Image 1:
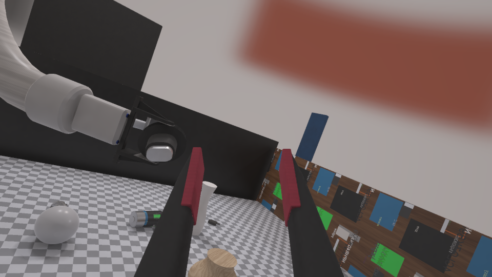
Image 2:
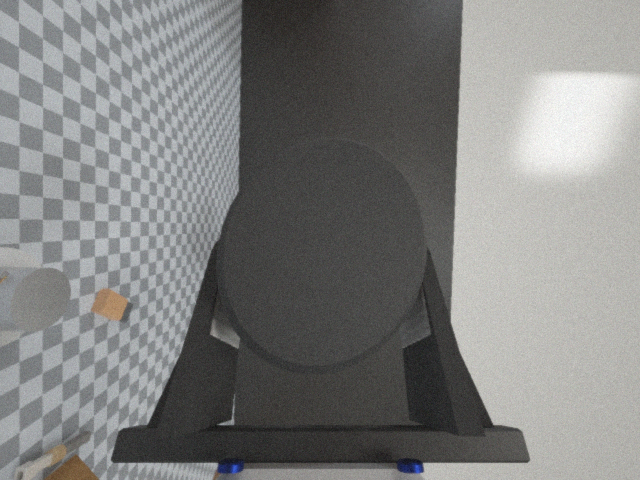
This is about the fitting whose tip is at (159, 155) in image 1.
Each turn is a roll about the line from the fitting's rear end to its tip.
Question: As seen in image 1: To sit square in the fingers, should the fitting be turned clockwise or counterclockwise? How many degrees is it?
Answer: 20 degrees clockwise
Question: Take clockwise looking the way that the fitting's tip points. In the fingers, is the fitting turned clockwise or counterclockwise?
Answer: Clockwise
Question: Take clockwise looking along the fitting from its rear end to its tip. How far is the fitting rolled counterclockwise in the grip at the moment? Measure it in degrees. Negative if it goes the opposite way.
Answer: -20
